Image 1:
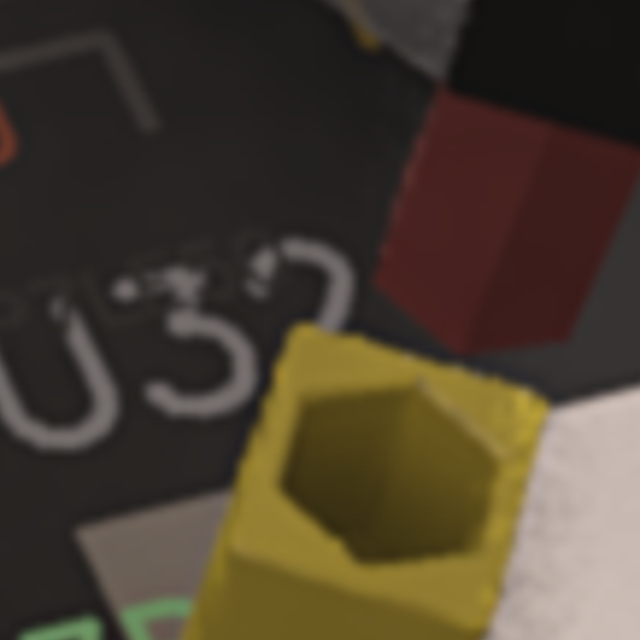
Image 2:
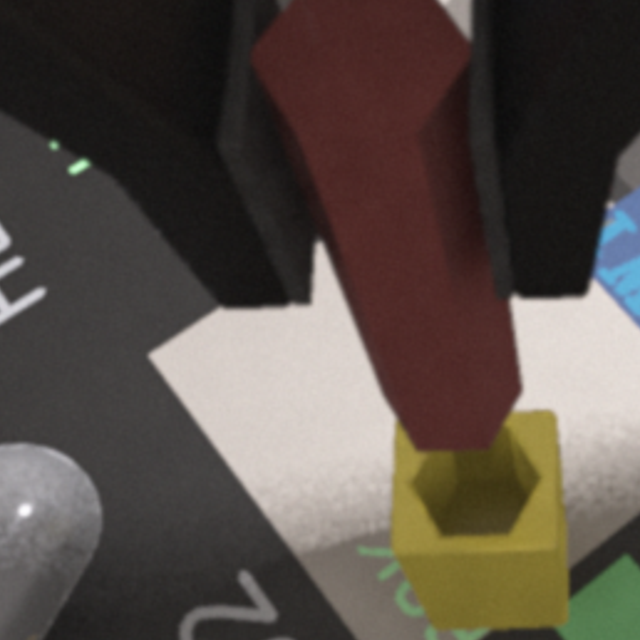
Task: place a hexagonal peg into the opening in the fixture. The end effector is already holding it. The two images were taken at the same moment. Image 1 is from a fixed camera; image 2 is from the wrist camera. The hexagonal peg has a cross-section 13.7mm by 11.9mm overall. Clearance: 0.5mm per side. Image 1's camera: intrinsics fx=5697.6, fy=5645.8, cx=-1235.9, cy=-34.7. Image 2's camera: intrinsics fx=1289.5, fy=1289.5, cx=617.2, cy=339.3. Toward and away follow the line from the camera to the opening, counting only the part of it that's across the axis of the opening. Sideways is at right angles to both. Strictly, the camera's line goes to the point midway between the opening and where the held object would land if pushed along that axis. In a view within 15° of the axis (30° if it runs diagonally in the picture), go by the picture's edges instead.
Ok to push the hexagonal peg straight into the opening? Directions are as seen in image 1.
Yes. It's lined up and straight, so slide it straight in.

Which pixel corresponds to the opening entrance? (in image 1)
(392, 471)

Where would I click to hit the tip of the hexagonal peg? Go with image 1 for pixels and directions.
(482, 268)

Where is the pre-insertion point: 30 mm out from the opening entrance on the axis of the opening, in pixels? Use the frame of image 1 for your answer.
(496, 210)

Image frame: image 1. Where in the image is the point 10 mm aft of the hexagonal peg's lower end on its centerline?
(519, 176)

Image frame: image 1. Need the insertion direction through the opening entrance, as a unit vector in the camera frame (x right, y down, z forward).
[0.02, 0.60, 0.80]

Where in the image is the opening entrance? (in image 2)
(475, 479)

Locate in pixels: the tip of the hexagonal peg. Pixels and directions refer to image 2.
(453, 393)

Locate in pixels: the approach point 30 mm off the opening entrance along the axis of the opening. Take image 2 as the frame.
(446, 372)

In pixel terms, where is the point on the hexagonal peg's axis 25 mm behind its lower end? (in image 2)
(420, 271)

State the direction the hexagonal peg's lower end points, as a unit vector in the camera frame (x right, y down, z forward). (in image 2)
[-0.01, 0.43, 0.90]

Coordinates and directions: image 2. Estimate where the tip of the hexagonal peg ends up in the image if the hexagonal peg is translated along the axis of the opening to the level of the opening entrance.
(475, 475)

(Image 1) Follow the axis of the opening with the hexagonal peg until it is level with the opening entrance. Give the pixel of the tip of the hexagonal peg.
(399, 473)
